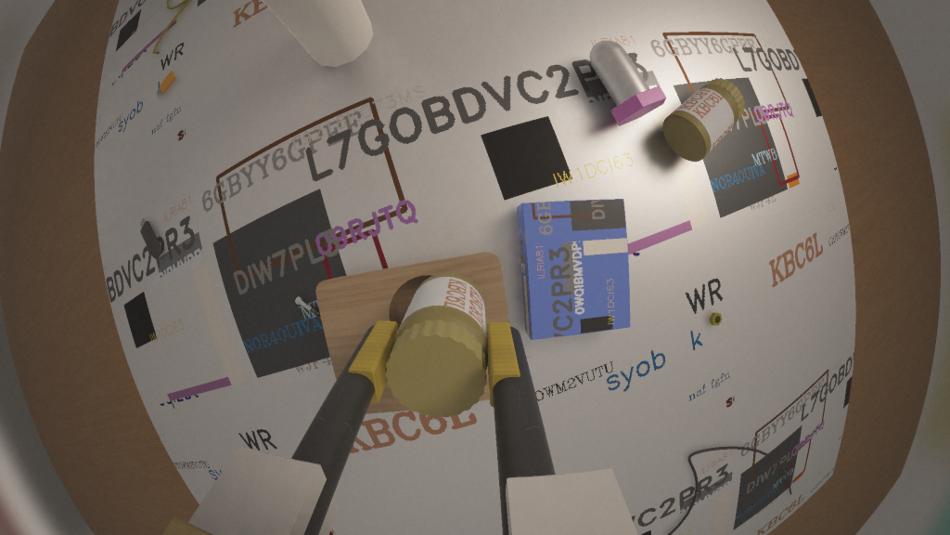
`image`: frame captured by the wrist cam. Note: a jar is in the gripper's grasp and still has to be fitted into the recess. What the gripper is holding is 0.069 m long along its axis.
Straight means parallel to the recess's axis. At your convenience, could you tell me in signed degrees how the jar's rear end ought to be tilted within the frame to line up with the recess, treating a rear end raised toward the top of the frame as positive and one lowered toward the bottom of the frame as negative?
+13°

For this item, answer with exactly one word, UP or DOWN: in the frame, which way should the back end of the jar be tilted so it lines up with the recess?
UP

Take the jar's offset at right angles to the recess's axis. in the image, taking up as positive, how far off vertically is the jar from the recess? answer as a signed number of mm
+7.3 mm

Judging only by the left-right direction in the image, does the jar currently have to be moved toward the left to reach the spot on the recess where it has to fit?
Yes
